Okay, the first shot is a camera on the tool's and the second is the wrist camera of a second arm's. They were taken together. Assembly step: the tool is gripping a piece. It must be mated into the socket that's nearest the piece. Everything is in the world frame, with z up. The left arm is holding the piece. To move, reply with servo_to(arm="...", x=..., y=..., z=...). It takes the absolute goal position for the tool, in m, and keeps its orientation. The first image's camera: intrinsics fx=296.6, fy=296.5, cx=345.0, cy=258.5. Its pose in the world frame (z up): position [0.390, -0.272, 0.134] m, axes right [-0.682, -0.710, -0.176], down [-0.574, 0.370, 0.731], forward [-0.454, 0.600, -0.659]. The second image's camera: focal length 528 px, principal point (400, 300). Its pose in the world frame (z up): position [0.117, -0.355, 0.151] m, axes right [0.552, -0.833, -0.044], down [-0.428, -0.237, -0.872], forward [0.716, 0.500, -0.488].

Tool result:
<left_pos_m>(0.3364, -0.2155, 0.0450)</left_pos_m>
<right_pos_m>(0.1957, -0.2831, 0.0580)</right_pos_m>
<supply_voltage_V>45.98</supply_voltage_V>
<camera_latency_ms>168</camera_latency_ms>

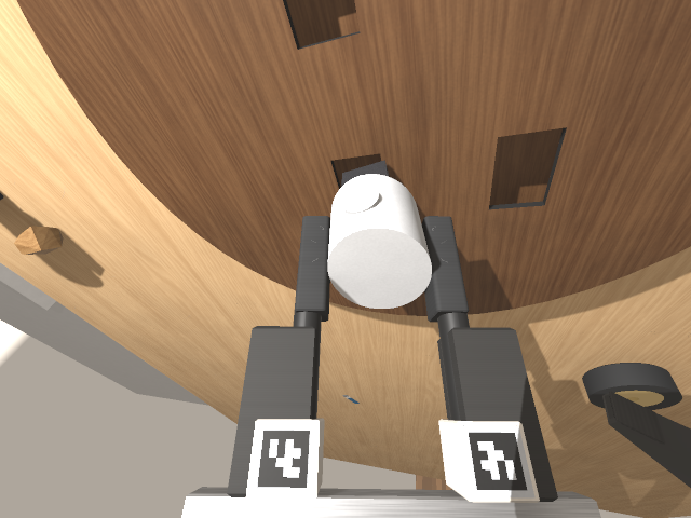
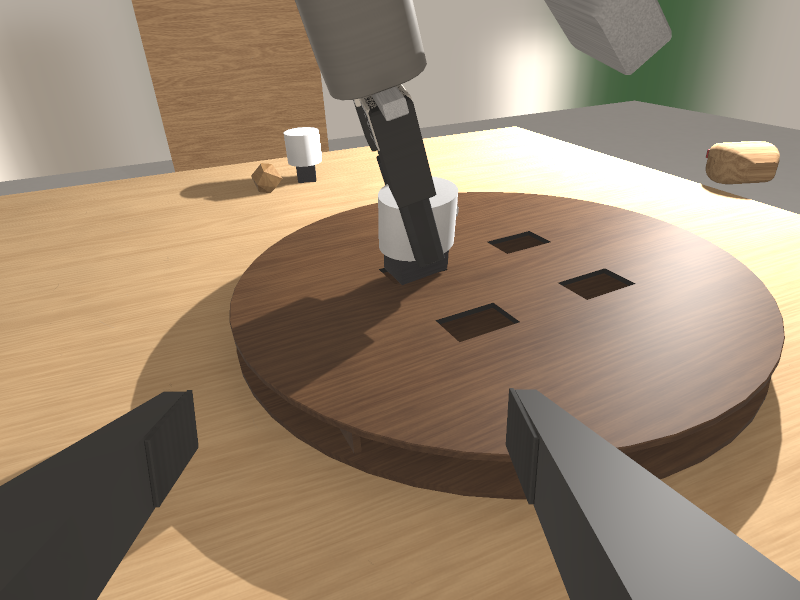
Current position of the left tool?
(0.3364, -0.2155, 0.0450)
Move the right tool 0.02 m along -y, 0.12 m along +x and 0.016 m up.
servo_to(arm="right", x=0.3157, y=-0.3031, z=0.0740)
